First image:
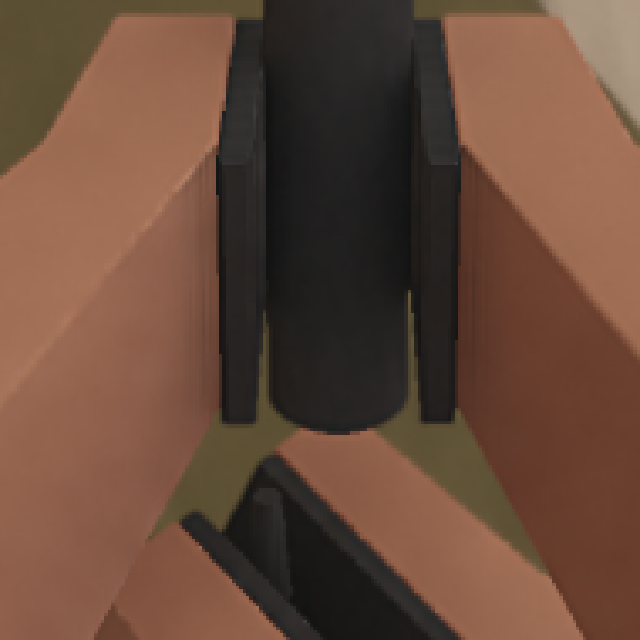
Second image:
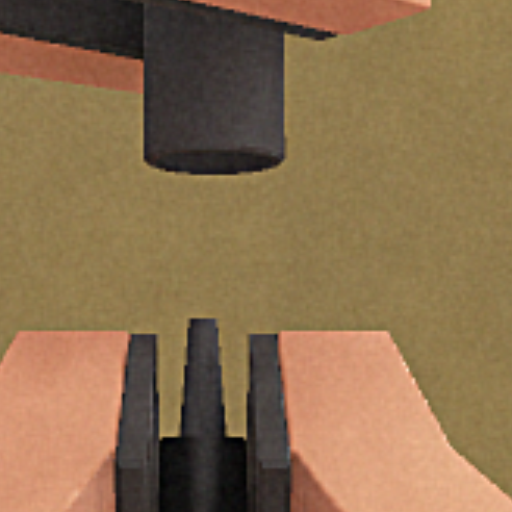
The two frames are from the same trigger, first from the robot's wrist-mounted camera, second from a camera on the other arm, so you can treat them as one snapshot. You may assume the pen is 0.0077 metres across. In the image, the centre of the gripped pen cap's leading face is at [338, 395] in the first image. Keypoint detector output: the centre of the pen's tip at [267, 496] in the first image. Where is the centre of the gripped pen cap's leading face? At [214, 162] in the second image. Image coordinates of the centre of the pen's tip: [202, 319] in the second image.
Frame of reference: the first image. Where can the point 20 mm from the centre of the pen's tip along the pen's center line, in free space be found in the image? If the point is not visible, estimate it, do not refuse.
[264, 280]

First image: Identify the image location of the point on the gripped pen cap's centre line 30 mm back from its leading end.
[338, 42]

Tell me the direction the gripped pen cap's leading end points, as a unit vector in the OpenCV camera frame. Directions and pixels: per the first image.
[0.00, 0.96, 0.29]

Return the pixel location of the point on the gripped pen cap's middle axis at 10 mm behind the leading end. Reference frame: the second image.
[213, 38]

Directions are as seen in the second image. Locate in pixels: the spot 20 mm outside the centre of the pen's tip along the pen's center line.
[202, 79]

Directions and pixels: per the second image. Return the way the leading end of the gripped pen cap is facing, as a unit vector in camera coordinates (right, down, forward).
[0.00, 0.99, -0.15]

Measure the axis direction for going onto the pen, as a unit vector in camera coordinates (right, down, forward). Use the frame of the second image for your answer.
[0.00, 0.99, -0.15]

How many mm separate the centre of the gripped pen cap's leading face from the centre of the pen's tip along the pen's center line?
11.7 mm

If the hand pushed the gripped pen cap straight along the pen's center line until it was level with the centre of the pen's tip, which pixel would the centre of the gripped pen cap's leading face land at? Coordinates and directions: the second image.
[214, 310]

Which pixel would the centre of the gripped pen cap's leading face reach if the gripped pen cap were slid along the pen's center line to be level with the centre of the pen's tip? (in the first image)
[338, 521]

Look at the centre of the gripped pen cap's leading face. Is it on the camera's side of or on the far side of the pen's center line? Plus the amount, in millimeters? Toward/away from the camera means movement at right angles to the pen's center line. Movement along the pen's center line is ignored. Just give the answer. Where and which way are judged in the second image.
Camera's side, 6.7 mm

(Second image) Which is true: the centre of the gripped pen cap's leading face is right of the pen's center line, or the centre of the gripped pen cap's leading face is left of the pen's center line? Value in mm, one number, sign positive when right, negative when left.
0.9

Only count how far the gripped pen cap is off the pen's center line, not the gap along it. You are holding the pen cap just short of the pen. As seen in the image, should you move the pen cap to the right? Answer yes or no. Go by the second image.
No

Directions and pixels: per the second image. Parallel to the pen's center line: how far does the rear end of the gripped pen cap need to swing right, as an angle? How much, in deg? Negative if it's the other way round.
0.0

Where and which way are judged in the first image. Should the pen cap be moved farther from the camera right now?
Yes

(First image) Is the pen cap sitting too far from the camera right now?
No
